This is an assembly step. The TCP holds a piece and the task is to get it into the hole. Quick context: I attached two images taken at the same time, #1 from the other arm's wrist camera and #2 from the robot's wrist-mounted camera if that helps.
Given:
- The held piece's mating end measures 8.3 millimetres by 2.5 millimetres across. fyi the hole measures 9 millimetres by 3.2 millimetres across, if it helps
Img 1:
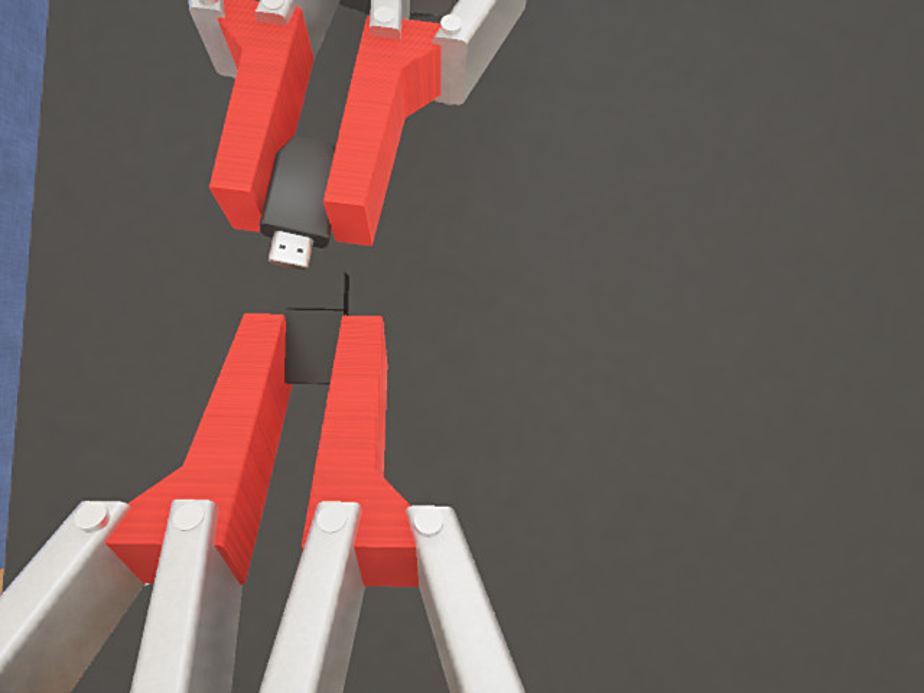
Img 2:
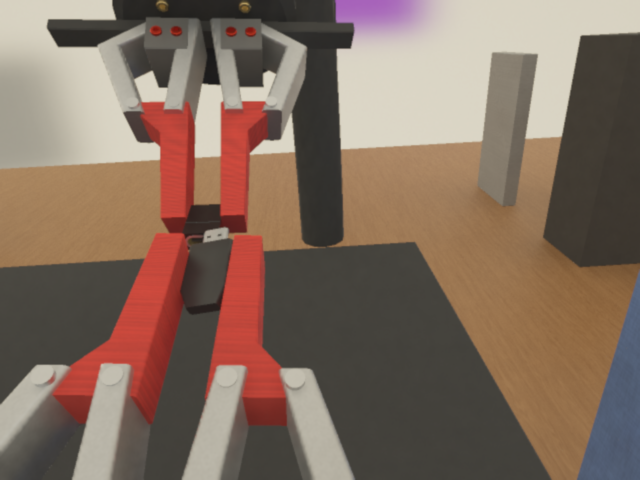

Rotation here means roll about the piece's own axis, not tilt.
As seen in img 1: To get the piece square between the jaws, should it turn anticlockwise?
Yes
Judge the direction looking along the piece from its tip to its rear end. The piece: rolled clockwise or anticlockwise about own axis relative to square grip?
Clockwise
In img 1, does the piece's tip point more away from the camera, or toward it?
Toward
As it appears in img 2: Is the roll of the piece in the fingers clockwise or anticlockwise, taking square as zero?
Anticlockwise
